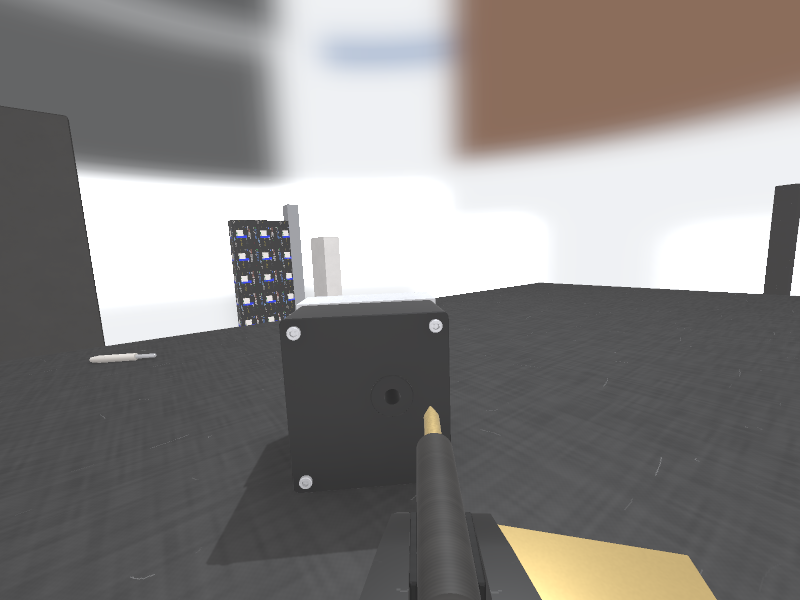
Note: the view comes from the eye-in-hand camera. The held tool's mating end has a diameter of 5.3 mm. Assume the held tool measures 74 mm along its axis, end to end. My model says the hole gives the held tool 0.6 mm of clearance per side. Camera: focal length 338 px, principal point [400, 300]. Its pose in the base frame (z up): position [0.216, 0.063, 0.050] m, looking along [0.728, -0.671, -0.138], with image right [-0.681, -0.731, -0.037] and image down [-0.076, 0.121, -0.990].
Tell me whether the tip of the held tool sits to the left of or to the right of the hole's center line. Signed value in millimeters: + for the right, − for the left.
13.2

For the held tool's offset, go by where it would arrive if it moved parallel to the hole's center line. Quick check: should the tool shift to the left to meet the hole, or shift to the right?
It should shift to the left.

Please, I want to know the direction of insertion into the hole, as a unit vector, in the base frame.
[0.78, -0.62, 0.00]

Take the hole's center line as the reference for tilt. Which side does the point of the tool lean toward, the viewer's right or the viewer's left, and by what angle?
The viewer's right, 7°

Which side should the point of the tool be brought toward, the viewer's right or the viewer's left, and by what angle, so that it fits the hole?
The viewer's left, 7°

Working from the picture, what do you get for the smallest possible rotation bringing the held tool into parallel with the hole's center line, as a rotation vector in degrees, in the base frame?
[0, 0, 7]

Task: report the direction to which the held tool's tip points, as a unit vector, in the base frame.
[0.70, -0.71, 0.01]

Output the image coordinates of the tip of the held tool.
[430, 407]

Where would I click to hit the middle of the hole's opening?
[392, 396]

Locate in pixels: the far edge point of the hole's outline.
[394, 404]

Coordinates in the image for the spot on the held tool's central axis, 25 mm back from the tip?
[434, 446]

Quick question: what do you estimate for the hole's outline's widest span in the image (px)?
16

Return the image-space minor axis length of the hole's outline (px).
15

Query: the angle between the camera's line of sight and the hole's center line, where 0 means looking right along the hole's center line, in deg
24

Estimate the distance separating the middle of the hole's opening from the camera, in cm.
14.0 cm

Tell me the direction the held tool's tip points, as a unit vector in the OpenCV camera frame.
[0.04, -0.15, 0.99]

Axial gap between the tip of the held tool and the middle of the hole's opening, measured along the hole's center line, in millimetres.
12.2 mm

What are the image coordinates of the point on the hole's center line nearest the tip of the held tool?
[393, 410]

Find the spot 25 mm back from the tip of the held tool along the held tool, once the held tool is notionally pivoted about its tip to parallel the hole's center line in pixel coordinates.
[444, 445]

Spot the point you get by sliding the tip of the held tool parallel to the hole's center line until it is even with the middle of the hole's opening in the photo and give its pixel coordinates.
[425, 393]

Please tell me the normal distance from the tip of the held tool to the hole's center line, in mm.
13.4
